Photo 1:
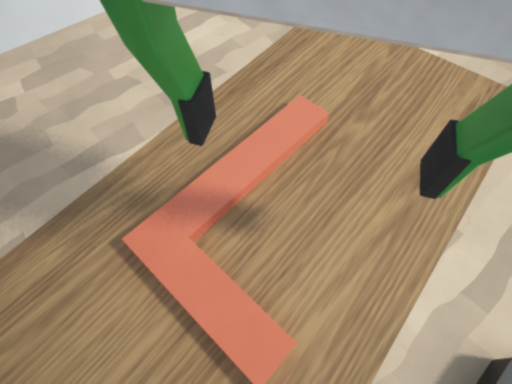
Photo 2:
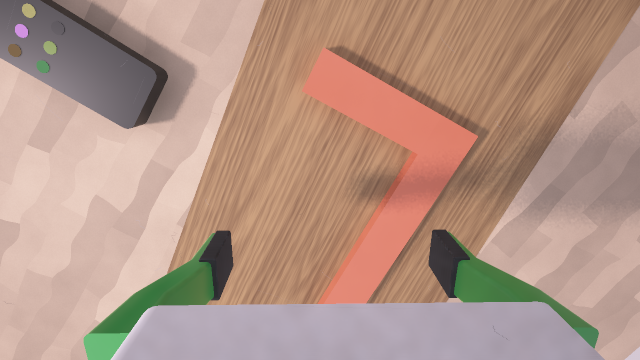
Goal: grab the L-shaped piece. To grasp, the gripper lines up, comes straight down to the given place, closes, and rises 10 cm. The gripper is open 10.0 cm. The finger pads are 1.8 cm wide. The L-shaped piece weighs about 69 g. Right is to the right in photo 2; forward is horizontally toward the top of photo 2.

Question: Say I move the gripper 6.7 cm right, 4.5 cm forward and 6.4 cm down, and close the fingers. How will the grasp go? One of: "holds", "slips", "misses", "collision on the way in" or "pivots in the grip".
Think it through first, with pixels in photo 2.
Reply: Open fingertips: [353, 136] and [505, 136]
Their height above the table: 0.7 cm
Way in: clear.
The fingers overlap it by 0.4 cm from their tips.
Width at the pads: 6.4 cm
Once gripped, the pads press on it about 20° from head-on.
Weight: about 69 g
Center of mass: [383, 190], 4.5 cm horizontally from the middle of where it's gripped
The pads can hold that.
Answer: holds

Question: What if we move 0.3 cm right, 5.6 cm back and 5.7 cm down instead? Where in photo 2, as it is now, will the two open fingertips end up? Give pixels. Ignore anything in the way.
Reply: [260, 279] and [399, 278]

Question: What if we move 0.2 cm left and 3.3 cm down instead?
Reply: [242, 221] and [408, 220]

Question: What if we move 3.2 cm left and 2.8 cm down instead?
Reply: [187, 225] and [359, 224]

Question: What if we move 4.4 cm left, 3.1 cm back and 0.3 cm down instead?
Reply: [155, 298] and [341, 296]

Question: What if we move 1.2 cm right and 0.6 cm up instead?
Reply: [255, 254] and [458, 252]

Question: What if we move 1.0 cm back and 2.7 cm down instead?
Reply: [243, 240] and [413, 240]

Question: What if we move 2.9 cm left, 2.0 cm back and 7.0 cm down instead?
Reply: [215, 225] and [354, 224]

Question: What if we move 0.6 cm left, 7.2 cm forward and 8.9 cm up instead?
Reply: [60, 141] and [591, 142]
